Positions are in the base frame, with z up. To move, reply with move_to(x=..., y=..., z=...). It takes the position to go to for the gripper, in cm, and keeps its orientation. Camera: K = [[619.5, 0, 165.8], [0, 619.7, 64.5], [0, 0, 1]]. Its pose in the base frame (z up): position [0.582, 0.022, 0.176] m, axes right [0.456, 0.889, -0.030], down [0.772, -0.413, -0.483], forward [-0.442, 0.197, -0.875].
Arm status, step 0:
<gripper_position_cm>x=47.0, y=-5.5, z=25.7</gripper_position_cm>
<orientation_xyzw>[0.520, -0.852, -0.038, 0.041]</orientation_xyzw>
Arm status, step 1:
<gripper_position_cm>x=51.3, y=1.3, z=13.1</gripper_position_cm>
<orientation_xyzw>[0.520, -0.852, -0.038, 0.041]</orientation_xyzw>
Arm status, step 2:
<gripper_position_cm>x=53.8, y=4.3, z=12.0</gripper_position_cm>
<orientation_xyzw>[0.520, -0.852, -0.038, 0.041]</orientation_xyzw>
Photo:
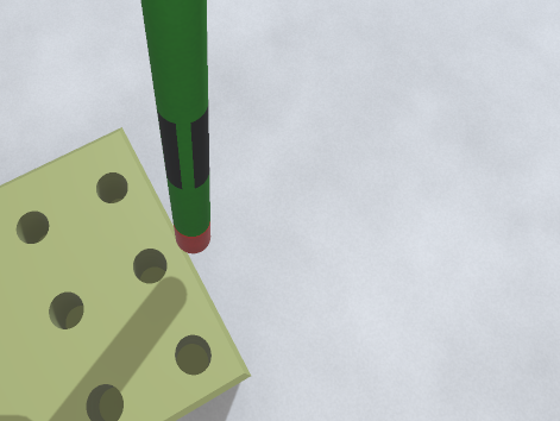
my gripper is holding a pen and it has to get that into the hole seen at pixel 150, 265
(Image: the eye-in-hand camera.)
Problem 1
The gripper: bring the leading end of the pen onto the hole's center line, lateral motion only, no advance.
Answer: move_to(x=53.5, y=3.1, z=12.0)
